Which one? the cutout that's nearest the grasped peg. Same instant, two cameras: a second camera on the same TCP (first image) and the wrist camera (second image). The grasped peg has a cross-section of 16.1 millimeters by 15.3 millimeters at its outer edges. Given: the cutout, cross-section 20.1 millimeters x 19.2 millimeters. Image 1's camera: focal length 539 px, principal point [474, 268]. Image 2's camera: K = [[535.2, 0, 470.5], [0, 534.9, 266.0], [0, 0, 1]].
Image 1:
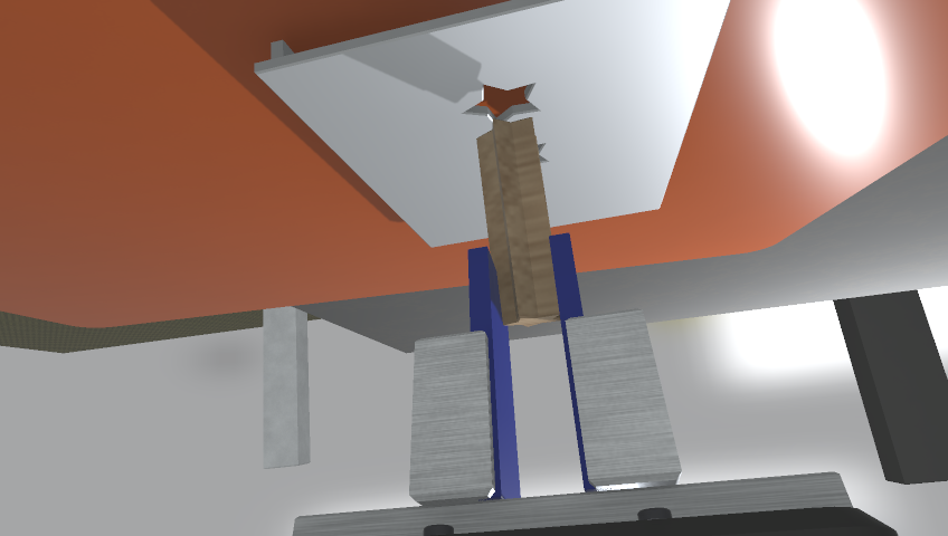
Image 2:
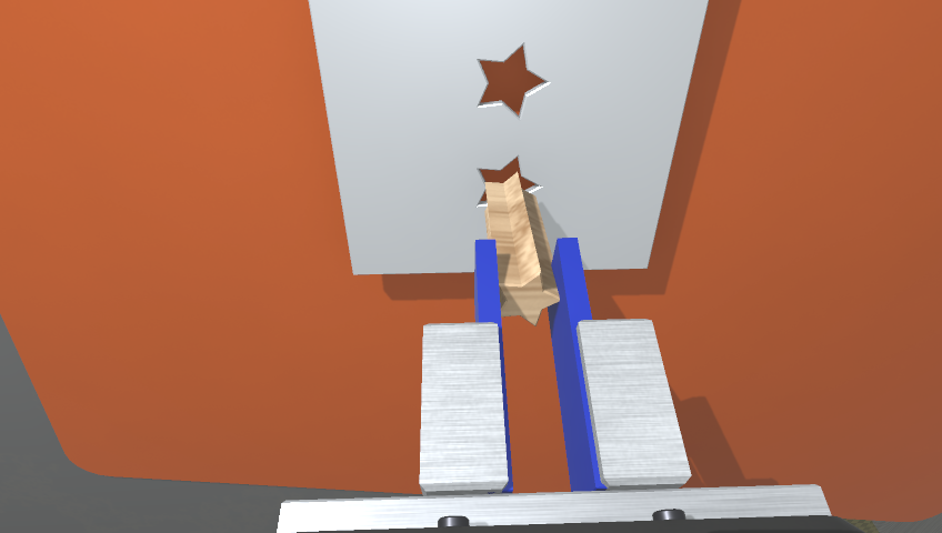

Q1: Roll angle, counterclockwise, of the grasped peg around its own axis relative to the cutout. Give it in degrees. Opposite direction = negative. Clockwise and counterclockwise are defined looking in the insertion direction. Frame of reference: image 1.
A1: 0

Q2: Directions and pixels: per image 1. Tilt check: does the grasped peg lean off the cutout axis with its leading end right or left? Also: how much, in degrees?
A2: 0°

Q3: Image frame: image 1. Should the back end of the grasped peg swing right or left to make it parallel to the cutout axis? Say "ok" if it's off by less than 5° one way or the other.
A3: ok

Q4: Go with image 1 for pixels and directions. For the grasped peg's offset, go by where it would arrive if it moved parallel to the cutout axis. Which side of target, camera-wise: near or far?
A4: Far.

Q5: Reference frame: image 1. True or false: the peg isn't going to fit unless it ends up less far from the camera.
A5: True

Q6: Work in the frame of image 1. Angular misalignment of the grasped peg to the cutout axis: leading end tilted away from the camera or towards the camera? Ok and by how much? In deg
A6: 0°
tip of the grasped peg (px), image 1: [507, 130]
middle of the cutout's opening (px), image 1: [503, 104]
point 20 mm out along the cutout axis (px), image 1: [513, 174]
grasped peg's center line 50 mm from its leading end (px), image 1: [534, 320]
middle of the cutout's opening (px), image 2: [505, 187]
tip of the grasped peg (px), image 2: [507, 195]
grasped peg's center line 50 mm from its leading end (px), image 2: [526, 300]
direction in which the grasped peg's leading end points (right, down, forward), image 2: [-0.03, -0.58, 0.82]
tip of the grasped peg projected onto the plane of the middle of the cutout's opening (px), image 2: [505, 184]
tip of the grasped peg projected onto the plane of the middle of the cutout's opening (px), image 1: [504, 106]
